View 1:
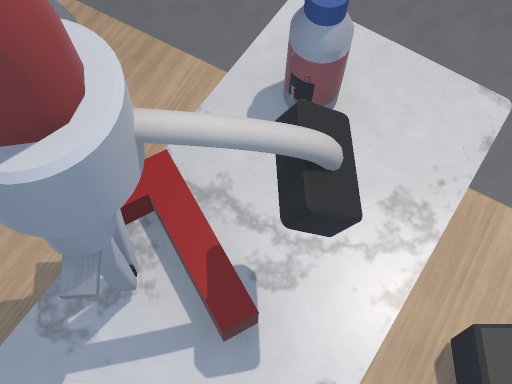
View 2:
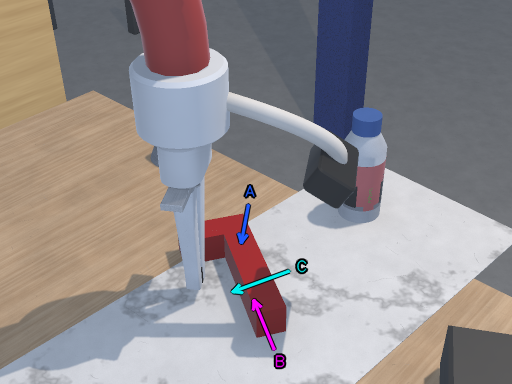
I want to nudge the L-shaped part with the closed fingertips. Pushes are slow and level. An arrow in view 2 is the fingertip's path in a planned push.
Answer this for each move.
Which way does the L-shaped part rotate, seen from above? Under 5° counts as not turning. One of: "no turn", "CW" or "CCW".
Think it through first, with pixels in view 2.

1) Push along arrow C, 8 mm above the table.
Center of mass: (237, 264)
Path: (288, 271) to (233, 291)
Looking along the push, its line passes 24 mm left of the center of mass.
Pushing on the left turns it clockwise.
Answer: CW
